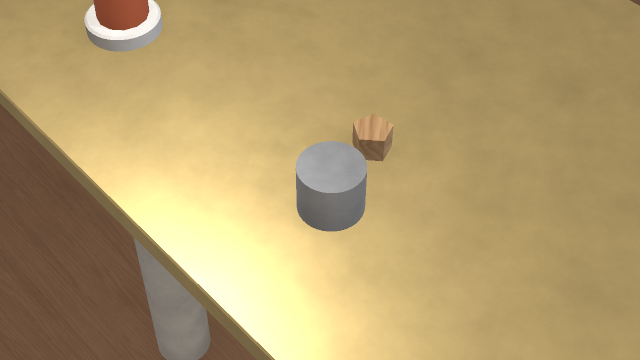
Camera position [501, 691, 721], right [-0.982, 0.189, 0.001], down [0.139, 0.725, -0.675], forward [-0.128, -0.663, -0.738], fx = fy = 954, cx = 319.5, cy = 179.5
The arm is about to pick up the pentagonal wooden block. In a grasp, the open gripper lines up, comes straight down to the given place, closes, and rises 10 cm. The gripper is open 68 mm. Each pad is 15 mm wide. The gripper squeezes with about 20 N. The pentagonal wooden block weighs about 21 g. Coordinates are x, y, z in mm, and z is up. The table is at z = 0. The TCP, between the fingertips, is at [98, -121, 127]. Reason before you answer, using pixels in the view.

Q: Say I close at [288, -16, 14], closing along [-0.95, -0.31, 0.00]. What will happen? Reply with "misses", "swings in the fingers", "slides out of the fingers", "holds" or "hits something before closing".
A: Open fingertips: [362, 130] and [417, 109]
Their height above the table: 14 mm
Way in: a finger hits the pentagonal wooden block at [362, 127].
Answer: hits something before closing
